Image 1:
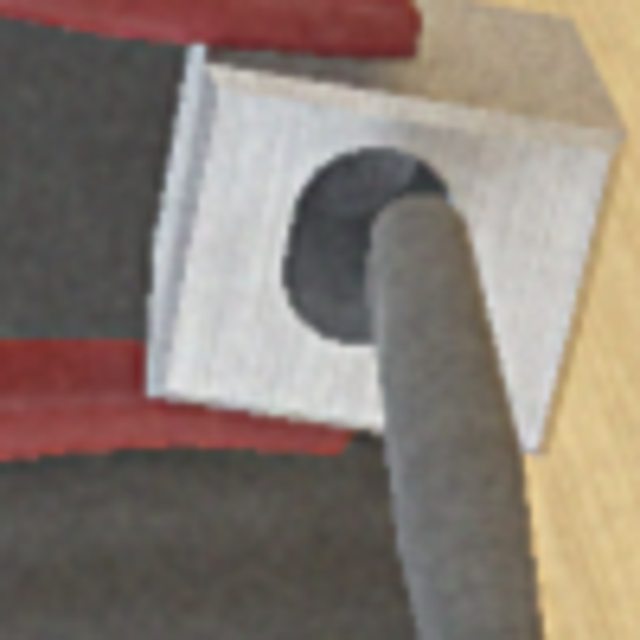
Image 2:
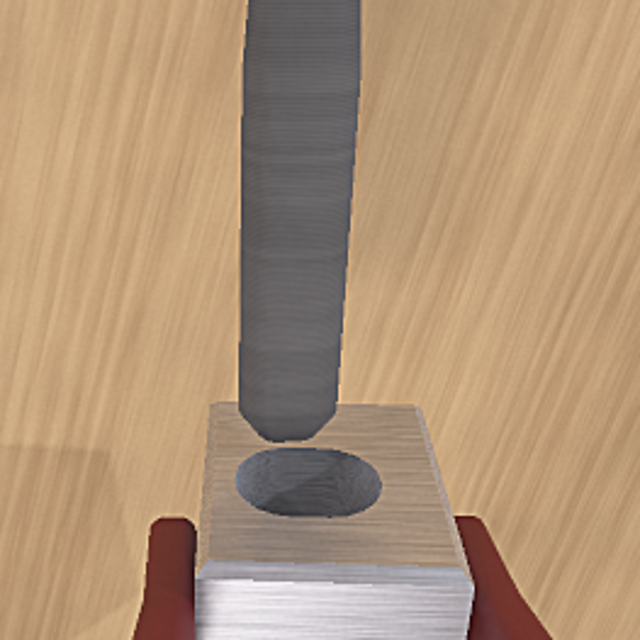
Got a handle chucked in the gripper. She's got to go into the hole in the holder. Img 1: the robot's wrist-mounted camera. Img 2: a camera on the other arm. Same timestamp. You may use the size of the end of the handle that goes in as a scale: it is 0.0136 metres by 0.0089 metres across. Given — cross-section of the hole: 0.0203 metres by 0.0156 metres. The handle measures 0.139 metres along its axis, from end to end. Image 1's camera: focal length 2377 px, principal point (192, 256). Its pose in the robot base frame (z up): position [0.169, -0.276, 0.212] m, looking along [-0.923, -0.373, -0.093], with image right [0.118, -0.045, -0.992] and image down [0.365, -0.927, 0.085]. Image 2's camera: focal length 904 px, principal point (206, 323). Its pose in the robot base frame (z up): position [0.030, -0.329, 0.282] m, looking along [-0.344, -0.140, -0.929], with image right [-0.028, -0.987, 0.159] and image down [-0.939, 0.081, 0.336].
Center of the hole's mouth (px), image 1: (369, 248)
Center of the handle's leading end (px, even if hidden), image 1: (415, 248)
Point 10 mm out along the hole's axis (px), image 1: (375, 290)
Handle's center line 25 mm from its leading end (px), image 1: (435, 361)
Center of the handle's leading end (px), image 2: (286, 430)
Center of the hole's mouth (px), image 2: (307, 480)
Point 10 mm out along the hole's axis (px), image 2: (311, 420)
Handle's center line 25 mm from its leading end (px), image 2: (293, 266)
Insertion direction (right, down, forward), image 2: [0.01, 0.89, 0.46]
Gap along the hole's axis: 6 mm
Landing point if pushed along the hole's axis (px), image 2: (285, 465)
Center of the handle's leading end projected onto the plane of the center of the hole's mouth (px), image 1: (410, 224)
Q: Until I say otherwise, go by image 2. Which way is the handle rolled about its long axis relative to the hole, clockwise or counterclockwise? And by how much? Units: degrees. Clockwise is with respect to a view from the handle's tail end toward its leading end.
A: 7.9° counterclockwise
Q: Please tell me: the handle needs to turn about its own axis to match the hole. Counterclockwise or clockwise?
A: Clockwise
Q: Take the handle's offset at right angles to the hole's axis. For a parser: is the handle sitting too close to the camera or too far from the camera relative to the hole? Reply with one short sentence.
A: It is too far from the camera.
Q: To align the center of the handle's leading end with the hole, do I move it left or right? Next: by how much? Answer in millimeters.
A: 3 mm right
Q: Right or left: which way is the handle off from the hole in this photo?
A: It's off to the left.
